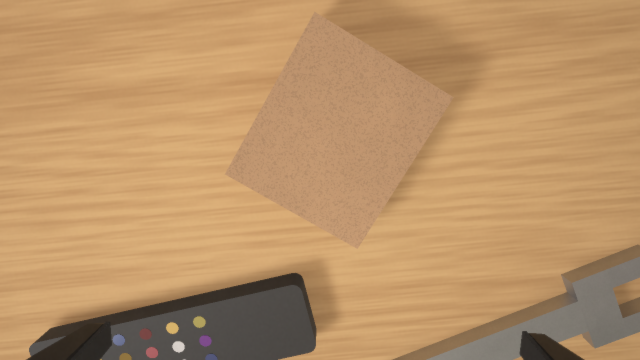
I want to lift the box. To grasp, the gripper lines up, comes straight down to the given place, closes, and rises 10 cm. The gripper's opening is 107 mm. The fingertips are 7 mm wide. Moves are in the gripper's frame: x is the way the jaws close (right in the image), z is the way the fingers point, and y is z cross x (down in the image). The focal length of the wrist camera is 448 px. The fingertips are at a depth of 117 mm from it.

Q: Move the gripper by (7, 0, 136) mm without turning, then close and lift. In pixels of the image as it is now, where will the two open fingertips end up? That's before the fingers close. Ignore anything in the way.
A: (235, 204) and (427, 209)

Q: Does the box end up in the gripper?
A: No.

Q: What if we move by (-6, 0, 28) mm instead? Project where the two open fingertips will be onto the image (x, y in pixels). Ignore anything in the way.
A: (134, 286) and (465, 294)

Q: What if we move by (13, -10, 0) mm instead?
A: (158, 298) and (574, 308)
